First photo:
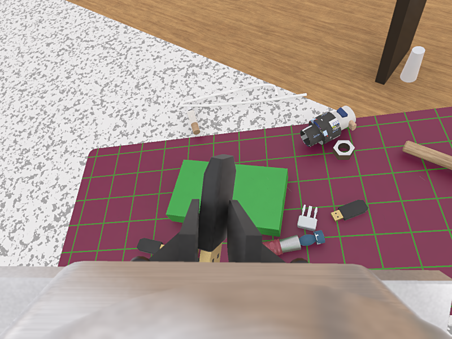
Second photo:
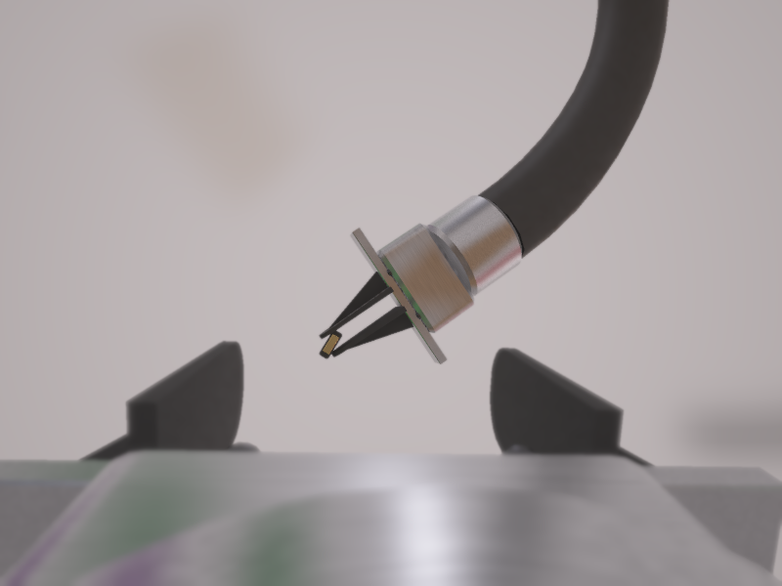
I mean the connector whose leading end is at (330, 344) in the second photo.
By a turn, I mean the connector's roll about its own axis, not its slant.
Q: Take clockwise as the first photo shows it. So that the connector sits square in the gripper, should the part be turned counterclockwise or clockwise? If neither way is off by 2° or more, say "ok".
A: counterclockwise
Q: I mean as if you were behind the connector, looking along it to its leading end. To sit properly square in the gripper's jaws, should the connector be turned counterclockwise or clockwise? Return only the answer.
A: counterclockwise
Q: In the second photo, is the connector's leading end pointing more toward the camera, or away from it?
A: toward
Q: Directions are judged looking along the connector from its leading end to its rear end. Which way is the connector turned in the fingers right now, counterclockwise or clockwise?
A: counterclockwise
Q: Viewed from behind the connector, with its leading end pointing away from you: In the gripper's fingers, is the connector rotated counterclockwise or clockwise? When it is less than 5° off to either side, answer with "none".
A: clockwise
